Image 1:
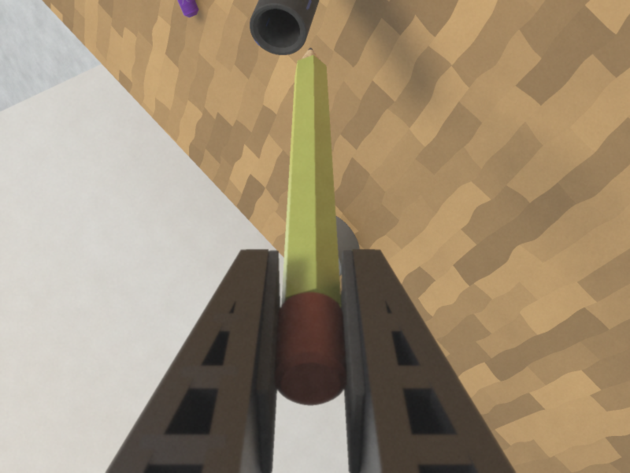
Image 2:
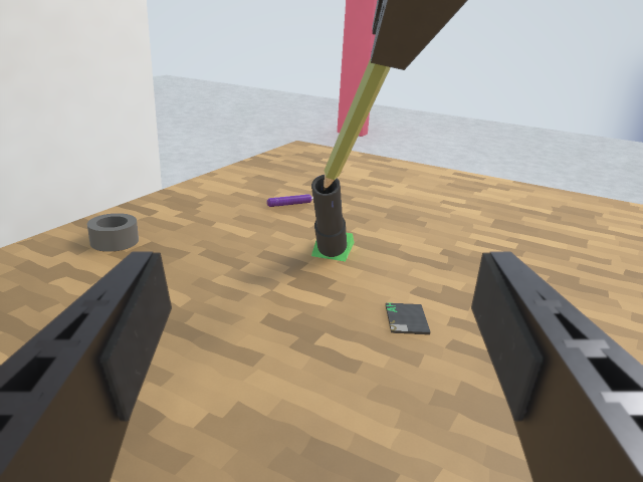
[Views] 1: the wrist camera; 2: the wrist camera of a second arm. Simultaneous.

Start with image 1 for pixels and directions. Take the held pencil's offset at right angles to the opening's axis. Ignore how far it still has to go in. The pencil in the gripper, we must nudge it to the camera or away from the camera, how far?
Away from the camera, 4.9 mm.

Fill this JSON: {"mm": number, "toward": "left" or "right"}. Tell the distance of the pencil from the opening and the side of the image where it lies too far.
{"mm": 12.1, "toward": "right"}

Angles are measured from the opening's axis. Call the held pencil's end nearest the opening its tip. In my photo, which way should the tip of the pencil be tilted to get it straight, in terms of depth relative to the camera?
Toward the camera

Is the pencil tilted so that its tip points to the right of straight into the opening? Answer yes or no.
no

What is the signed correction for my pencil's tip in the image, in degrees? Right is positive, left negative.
4.5°

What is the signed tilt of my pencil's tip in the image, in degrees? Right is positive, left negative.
-4.5°
